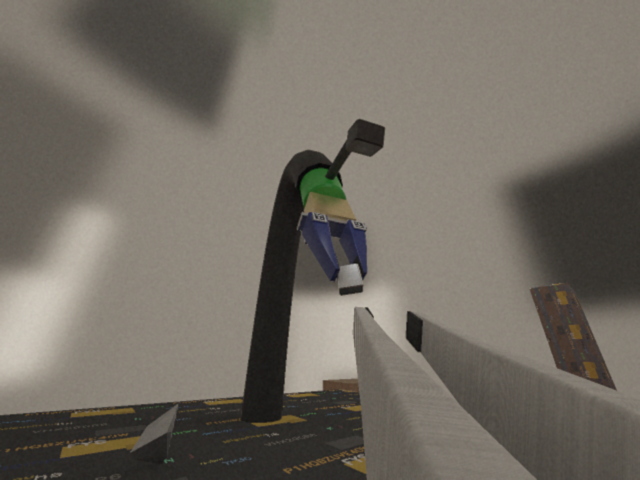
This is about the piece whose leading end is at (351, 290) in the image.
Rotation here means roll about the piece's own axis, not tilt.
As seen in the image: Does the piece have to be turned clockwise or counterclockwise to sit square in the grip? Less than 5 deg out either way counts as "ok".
Clockwise
